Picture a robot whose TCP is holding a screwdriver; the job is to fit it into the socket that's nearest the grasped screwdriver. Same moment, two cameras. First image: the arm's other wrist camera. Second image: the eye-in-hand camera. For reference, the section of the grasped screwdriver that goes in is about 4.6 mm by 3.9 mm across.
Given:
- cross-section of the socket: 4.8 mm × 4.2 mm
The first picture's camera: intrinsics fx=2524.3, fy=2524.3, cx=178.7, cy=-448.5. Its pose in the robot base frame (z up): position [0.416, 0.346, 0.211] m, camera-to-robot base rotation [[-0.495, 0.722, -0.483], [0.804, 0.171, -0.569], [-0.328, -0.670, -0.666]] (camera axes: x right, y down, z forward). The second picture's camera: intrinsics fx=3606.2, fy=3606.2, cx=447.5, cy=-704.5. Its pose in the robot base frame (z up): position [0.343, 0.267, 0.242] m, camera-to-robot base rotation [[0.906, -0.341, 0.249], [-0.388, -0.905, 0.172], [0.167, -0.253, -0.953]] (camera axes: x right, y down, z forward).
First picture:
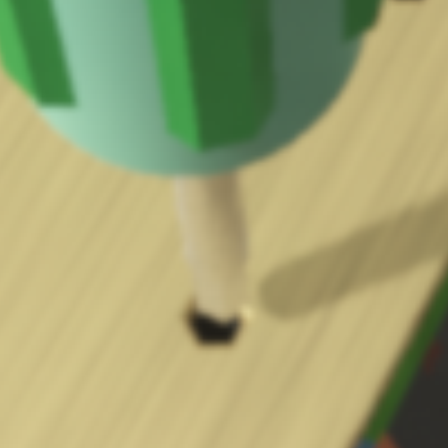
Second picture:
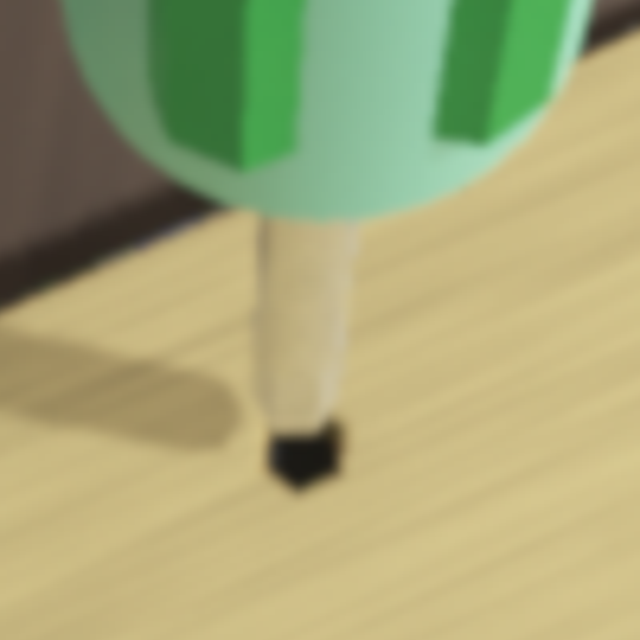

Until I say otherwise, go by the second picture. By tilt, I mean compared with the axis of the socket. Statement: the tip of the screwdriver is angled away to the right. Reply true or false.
false
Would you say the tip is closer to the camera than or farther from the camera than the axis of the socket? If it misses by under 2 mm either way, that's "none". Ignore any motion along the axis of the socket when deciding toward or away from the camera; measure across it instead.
none
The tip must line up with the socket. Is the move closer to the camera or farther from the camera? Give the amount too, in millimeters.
closer, 0.6 mm
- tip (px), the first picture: (222, 292)
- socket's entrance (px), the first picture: (215, 316)
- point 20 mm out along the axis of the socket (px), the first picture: (215, 228)
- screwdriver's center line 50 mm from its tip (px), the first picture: (189, 33)
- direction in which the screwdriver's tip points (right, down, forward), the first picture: [0.05, 0.55, 0.84]
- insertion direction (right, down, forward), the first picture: [0.01, 0.56, 0.83]
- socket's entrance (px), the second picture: (302, 445)
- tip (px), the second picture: (294, 394)
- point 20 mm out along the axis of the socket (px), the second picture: (294, 321)
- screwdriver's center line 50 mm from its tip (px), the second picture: (322, 16)
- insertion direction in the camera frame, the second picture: [-0.01, 0.57, 0.82]
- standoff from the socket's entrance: 6.8 mm
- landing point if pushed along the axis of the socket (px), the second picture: (297, 435)
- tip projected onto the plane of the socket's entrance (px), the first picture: (222, 320)
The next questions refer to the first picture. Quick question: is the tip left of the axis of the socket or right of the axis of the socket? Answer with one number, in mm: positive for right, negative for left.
0.5
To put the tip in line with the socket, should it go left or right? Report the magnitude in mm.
left, 0.5 mm
